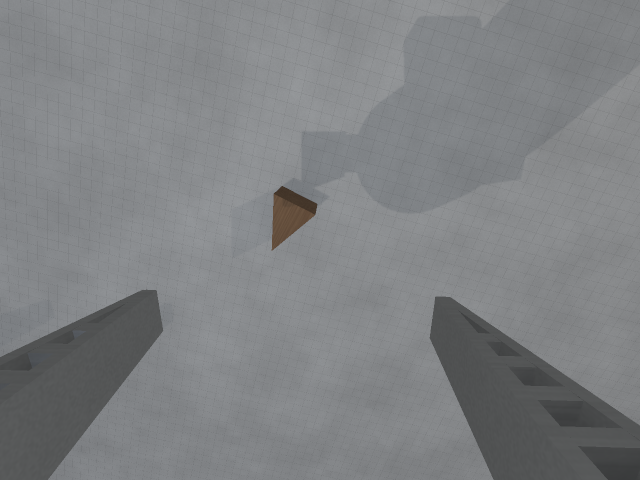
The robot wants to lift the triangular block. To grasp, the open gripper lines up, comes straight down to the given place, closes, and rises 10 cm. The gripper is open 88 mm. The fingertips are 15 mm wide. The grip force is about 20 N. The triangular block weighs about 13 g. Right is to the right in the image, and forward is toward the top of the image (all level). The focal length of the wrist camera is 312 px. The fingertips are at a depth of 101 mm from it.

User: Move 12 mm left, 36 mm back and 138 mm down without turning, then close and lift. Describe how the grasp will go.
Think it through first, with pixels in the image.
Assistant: Open fingertips: (243, 259) and (356, 261)
Their height above the table: 16 mm
Way in: clear.
Between the pads: nothing. They close 7 mm to the side of it.
Answer: The fingers miss it, and close on air.

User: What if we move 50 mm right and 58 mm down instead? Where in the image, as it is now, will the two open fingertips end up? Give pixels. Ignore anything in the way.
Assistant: (319, 251) and (498, 255)

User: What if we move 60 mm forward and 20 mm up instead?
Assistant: (65, 106) and (496, 110)

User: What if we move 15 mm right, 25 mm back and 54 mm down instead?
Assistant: (251, 299) and (424, 303)

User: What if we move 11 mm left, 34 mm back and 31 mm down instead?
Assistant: (182, 341) and (377, 346)

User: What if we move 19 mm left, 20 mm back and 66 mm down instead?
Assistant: (192, 280) and (354, 283)

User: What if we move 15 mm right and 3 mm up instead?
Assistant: (201, 317) and (484, 324)

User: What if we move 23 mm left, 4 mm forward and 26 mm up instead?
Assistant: (9, 350) and (372, 360)

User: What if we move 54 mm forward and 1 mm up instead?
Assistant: (127, 134) and (455, 138)
